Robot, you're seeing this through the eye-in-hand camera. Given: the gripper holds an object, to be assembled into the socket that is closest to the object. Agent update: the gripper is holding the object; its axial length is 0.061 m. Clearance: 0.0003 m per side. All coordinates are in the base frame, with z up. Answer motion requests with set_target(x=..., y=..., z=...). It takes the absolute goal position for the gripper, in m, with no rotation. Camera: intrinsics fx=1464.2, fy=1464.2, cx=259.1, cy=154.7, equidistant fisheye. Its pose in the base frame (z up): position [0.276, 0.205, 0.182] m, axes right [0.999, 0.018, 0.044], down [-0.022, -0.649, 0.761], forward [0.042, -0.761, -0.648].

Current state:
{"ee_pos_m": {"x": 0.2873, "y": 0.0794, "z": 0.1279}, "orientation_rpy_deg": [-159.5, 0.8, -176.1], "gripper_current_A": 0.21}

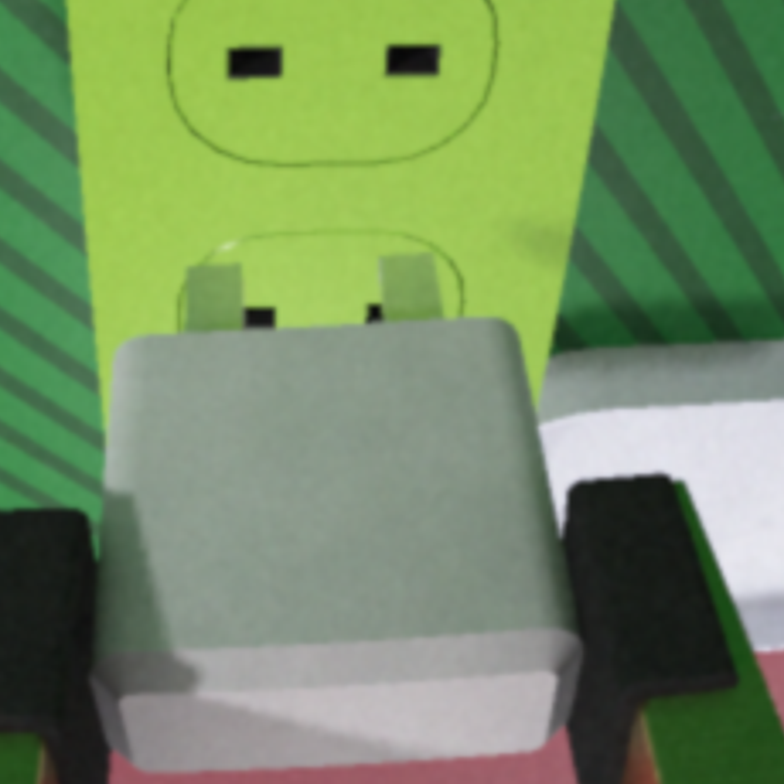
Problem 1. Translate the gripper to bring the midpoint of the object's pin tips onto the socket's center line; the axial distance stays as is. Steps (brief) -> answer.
Now at {"x": 0.2873, "y": 0.0794, "z": 0.1279}
Move by {"x": 0.0063, "y": 0.0001, "z": 0.0000}
x: 0.2873 + 0.0063 = 0.2936
y: 0.0794 + 0.0001 = 0.0795
z: 0.1279 + 0.0000 = 0.1279
Final answer: set_target(x=0.2936, y=0.0795, z=0.1279)
